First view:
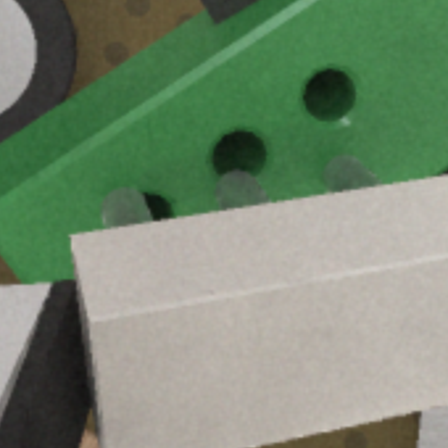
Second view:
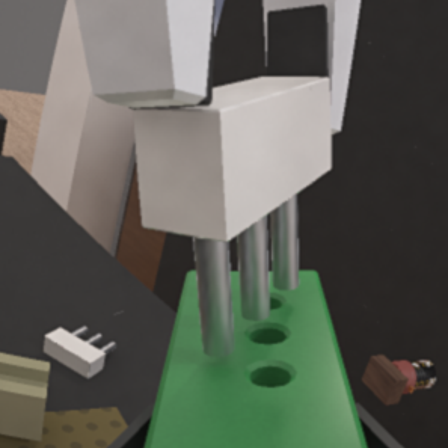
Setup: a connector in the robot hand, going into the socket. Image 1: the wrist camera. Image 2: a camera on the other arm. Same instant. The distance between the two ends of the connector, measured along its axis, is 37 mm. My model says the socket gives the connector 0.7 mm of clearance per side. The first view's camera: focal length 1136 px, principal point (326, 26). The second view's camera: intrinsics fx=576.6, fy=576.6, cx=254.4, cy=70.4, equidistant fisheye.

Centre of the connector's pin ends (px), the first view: (236, 191)
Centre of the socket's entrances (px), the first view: (240, 158)
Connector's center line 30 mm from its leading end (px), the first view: (315, 312)
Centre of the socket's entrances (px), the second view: (267, 333)
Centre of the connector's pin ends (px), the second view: (255, 314)
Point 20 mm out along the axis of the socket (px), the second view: (268, 219)
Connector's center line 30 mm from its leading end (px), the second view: (247, 137)
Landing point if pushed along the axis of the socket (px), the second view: (255, 326)
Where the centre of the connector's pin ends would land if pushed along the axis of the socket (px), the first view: (232, 184)
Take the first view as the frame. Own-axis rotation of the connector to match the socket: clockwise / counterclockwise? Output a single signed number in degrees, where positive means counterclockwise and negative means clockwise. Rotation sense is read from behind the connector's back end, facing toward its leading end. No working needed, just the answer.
28
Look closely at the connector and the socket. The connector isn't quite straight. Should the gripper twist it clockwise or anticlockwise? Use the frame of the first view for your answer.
anticlockwise
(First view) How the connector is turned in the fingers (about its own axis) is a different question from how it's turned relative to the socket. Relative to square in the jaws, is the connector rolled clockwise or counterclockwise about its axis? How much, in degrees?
0 degrees
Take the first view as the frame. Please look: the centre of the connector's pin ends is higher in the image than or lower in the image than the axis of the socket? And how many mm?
Lower, 2.8 mm
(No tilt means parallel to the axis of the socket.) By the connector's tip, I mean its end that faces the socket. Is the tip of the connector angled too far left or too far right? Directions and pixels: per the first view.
Too far left
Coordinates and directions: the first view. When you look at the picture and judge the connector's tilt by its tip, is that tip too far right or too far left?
The tip is too far left.
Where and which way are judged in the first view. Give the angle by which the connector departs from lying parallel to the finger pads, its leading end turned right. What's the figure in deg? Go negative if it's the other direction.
-15
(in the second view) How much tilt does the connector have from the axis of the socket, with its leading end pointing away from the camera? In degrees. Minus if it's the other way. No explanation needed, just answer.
1
